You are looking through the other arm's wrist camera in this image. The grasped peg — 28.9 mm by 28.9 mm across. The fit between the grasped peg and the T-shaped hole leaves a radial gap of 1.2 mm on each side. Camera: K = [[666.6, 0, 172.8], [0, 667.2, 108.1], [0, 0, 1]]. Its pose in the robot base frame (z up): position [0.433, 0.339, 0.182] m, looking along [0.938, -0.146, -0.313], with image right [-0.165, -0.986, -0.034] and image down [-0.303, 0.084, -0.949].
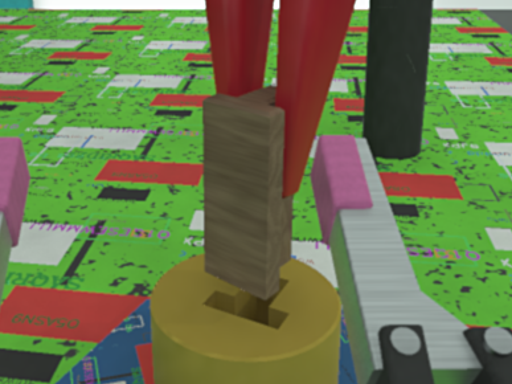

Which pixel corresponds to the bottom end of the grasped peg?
[256, 271]
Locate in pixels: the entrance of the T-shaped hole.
[256, 295]
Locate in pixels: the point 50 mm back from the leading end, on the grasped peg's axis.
[259, 152]
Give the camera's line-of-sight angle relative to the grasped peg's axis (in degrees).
58.0 degrees
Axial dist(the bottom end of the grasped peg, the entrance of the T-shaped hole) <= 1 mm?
no
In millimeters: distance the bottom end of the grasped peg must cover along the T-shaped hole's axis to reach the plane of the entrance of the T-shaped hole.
9.7 mm
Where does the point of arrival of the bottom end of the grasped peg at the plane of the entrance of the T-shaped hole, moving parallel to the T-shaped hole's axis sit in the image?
[256, 293]
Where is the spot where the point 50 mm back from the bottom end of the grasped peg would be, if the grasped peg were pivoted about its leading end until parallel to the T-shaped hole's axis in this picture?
[257, 152]
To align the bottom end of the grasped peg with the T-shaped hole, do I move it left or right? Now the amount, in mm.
0.0 mm
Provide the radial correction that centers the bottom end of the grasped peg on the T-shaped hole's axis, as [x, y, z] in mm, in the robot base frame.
[-1.1, 0.4, 0.0]
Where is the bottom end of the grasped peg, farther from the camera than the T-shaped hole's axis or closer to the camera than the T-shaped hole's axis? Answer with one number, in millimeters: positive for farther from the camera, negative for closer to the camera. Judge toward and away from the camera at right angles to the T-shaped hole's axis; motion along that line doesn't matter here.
1.1
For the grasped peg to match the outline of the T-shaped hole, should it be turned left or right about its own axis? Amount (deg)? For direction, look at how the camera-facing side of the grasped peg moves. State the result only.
right, 11.6 degrees
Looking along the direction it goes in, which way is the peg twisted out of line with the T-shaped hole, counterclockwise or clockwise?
It's twisted 11.6° clockwise out of line.
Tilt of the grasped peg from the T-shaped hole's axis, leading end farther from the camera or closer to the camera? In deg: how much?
0.0 degrees
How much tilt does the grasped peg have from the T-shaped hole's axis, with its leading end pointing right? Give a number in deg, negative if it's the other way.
-0.6
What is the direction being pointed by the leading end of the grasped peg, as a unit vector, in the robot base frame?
[0.00, 0.01, -1.00]
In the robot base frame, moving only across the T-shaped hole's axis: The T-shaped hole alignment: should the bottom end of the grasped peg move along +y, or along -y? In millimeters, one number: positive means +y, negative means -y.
0.4
